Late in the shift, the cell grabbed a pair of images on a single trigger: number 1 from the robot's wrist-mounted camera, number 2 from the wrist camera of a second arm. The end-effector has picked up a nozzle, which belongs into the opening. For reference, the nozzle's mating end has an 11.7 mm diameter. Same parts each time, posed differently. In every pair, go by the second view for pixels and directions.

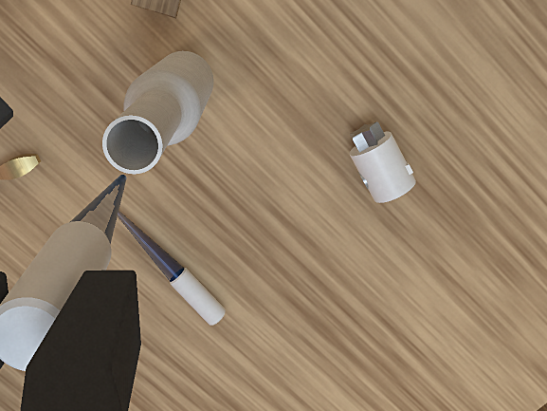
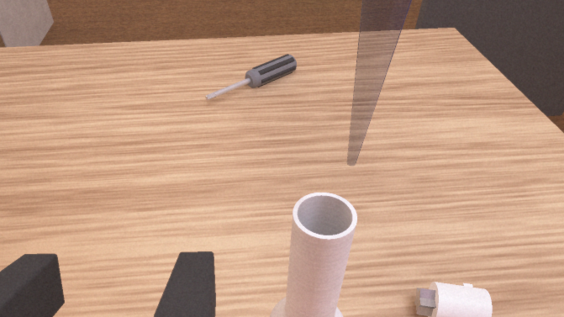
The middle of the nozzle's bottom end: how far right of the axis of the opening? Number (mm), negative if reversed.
4.8

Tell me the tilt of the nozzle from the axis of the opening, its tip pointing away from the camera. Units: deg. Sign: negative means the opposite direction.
-1.7

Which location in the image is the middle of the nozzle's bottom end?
(351, 163)

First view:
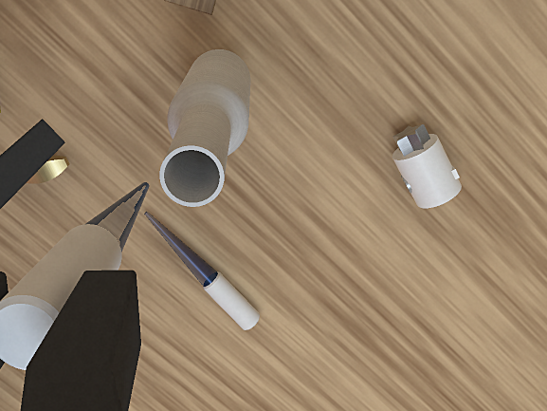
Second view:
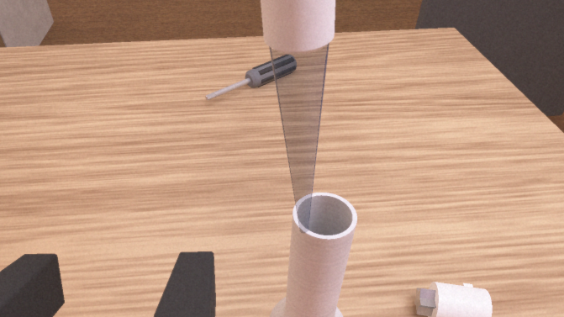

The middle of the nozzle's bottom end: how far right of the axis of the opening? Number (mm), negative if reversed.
-5.4

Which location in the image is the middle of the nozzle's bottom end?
(303, 230)
